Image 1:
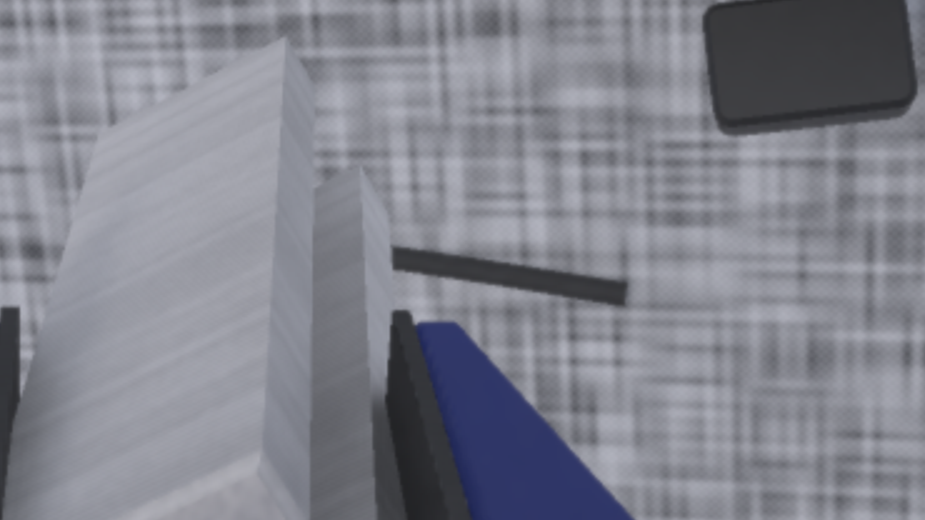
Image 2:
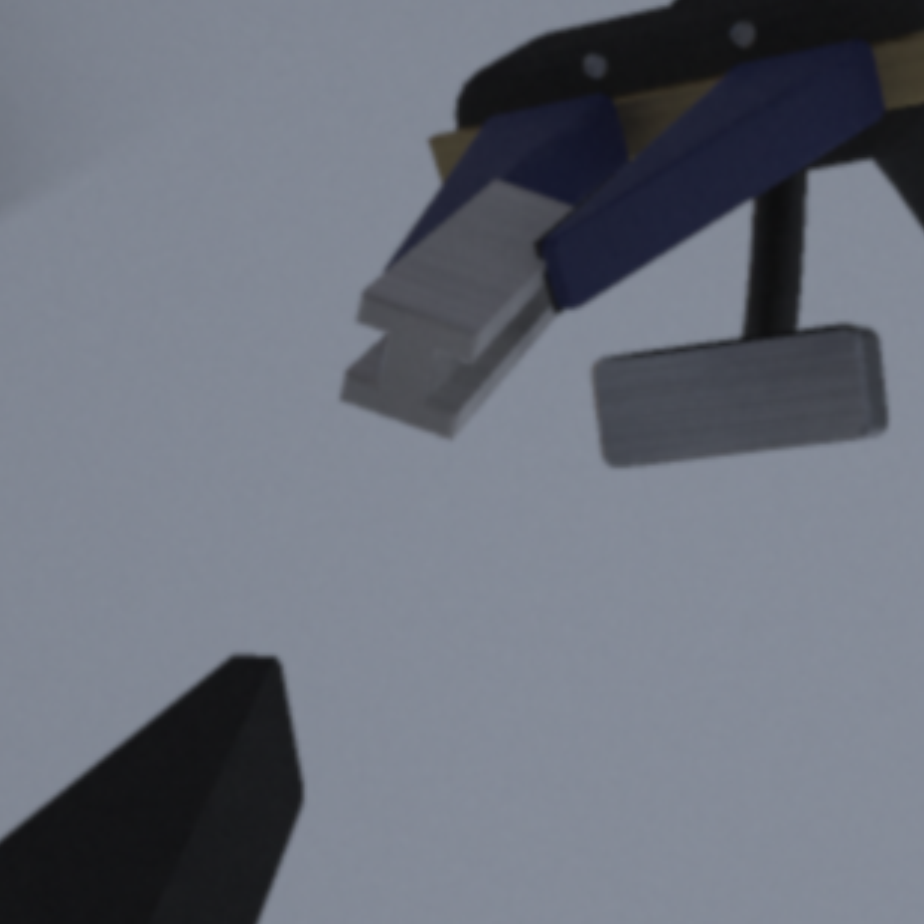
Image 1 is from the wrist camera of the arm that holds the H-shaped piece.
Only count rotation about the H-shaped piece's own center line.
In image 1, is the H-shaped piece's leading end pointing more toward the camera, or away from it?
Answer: away

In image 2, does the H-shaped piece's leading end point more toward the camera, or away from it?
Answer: toward

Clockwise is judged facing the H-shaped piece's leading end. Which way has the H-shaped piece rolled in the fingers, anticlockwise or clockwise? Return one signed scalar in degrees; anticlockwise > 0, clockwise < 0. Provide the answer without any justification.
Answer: -31

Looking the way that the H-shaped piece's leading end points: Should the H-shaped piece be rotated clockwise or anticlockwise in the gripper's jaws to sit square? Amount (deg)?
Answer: clockwise, 31 degrees
